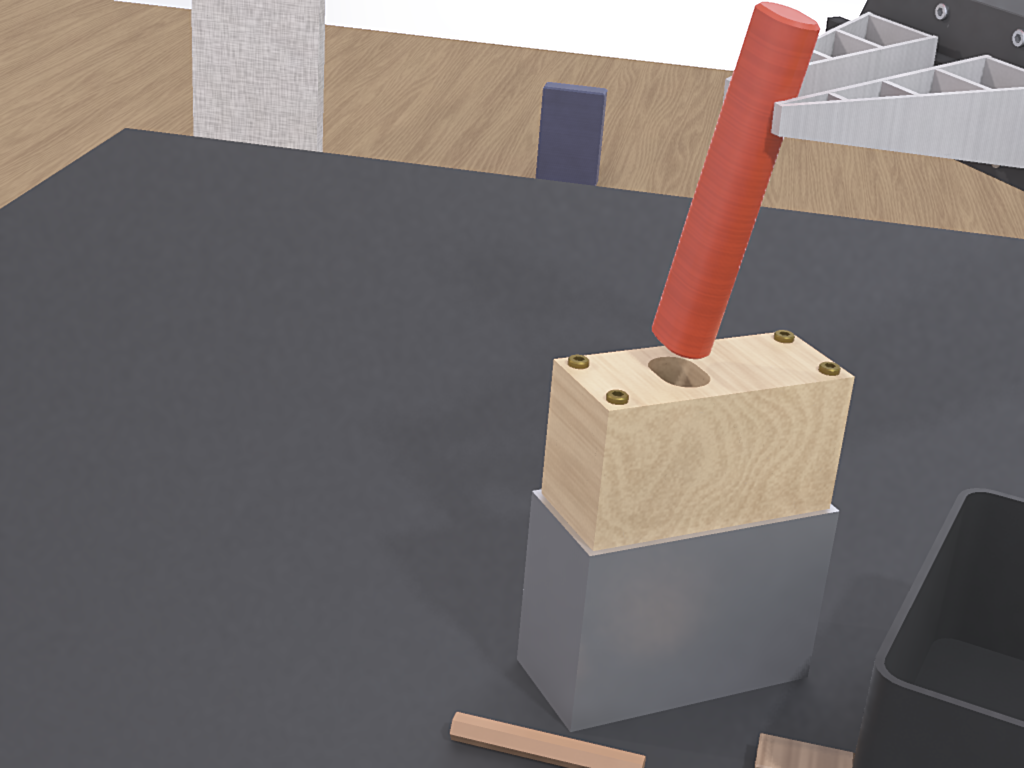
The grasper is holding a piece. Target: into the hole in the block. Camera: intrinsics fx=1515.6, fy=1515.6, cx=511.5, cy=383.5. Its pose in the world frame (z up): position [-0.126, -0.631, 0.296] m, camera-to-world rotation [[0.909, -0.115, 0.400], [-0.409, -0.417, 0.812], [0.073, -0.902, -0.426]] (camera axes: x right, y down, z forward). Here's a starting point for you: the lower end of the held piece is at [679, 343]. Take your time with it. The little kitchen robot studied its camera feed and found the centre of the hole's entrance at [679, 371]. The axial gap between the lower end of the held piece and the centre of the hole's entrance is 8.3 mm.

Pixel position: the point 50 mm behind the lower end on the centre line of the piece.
[730, 189]
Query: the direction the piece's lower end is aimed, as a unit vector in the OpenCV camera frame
[-0.24, 0.86, 0.45]
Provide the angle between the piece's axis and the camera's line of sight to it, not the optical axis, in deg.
67 degrees
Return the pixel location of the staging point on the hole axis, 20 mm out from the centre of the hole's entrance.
[687, 310]
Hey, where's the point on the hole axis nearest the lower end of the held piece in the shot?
[682, 346]
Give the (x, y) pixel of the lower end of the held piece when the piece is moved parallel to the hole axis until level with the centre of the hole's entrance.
[676, 369]
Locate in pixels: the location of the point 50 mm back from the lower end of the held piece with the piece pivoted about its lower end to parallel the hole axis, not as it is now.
[701, 182]
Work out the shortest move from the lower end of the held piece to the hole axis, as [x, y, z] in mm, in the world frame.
[-0.2, -2.0, 0.0]
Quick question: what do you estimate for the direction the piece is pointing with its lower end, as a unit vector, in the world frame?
[-0.14, 0.10, -0.99]
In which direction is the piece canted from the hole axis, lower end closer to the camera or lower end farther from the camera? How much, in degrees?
farther, 1 degree
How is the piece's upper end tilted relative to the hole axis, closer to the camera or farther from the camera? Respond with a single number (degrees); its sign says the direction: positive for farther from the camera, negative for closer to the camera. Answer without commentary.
-1
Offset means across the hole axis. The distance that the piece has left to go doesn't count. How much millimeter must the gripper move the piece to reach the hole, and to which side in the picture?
1 mm to the right
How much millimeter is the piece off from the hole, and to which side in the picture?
1 mm to the left
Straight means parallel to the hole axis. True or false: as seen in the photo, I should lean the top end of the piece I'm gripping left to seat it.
True
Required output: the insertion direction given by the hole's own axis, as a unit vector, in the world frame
[0.00, 0.00, -1.00]
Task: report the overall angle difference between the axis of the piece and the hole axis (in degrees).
10 degrees
